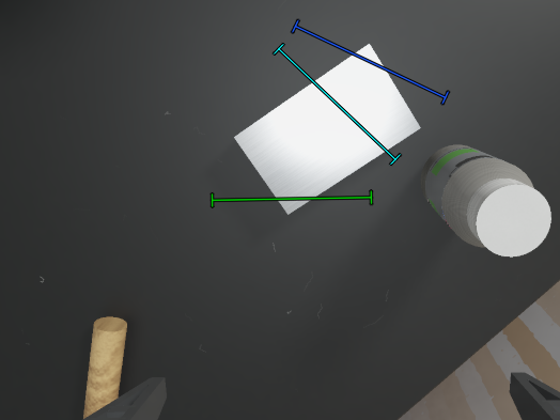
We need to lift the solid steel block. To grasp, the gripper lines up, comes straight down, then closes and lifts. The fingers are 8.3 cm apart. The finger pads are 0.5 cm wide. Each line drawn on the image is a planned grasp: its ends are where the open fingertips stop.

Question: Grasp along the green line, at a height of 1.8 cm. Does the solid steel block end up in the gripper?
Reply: No
